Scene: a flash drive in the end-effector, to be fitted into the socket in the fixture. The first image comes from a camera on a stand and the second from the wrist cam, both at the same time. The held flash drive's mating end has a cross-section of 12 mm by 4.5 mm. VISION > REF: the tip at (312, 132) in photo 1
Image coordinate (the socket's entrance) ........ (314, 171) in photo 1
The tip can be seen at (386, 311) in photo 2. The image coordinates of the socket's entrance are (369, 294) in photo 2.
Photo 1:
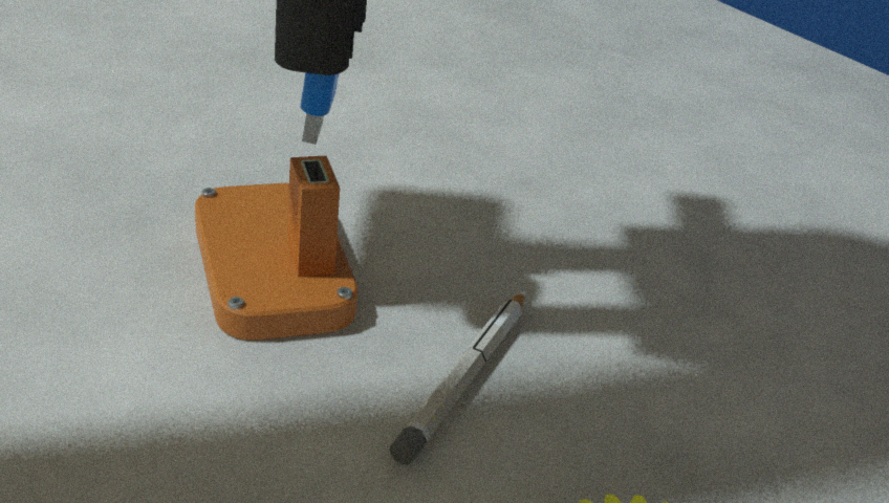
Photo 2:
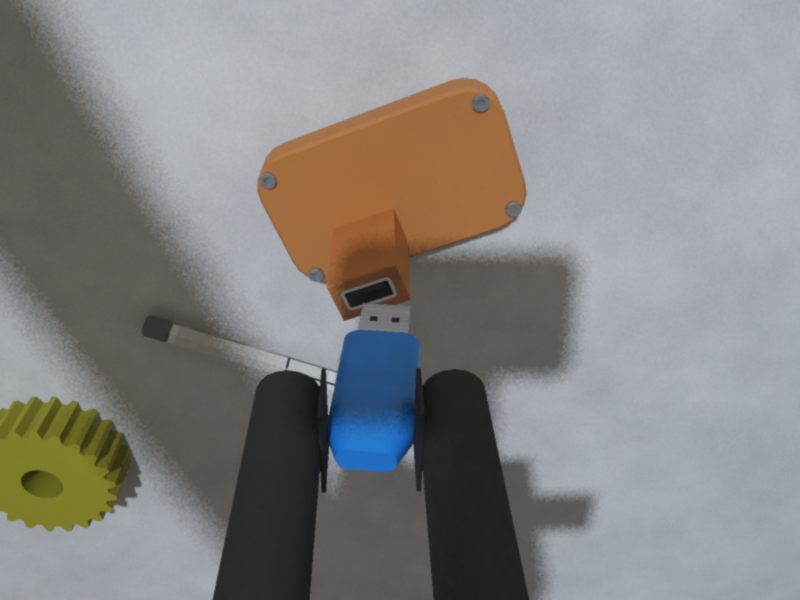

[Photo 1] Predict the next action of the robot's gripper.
Swing the flash drive's back end 6° left and 6° away from the camera, pivoting on its tip. Roll it 21° counterclockwise, as seen from its back end. Shift the flash drive 0.001 m right and 0.005 m towards the camera. Then slide it straight in.

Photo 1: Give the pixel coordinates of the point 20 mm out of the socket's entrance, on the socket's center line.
(317, 114)

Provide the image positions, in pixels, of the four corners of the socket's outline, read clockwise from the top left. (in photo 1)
(303, 161), (318, 160), (326, 181), (311, 182)

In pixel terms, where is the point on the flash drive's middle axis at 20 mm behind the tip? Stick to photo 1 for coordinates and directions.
(321, 78)

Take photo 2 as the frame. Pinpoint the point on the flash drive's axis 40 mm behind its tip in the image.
(369, 437)

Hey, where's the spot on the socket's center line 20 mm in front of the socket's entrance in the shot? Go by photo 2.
(367, 339)

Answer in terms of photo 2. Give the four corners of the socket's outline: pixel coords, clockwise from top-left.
(343, 293), (387, 279), (394, 294), (350, 308)

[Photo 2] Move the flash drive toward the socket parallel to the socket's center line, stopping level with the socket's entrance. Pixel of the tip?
(386, 287)

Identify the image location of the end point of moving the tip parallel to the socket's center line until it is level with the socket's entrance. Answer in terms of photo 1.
(310, 163)

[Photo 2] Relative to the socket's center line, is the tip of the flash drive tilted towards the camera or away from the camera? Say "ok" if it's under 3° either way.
Towards
